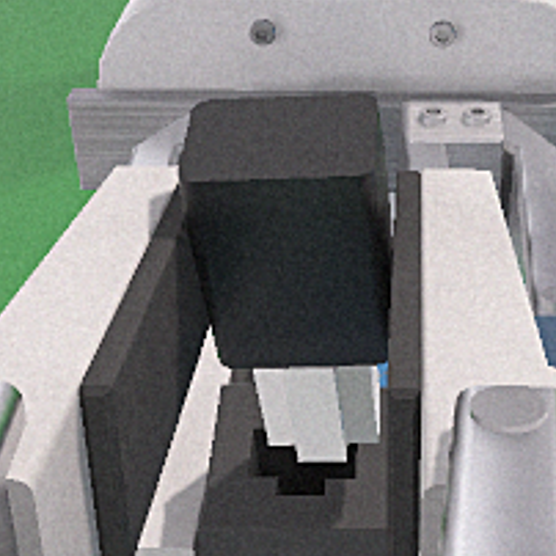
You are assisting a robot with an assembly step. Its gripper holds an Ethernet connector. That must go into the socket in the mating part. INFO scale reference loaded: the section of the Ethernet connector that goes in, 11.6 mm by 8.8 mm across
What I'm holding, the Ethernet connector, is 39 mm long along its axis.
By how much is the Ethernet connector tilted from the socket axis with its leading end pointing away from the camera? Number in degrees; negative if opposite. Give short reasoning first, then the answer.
If it were straight, the Ethernet connector would be seen about 38° from end-on
It's seen about 39° from end-on
Its back end leans 39 - 38 = 1° away from the camera, so its leading end points toward the camera
Answer: -1
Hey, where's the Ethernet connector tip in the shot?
(326, 421)
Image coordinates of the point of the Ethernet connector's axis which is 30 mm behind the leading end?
(292, 211)
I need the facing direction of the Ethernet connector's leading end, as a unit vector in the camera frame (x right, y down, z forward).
[0.05, 0.71, 0.70]
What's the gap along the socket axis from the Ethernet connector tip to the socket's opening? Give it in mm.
5.6 mm
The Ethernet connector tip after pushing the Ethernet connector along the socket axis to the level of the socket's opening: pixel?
(328, 452)
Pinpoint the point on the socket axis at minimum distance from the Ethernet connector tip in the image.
(300, 421)
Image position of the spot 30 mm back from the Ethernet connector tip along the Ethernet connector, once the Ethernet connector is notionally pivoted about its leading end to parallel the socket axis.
(311, 213)
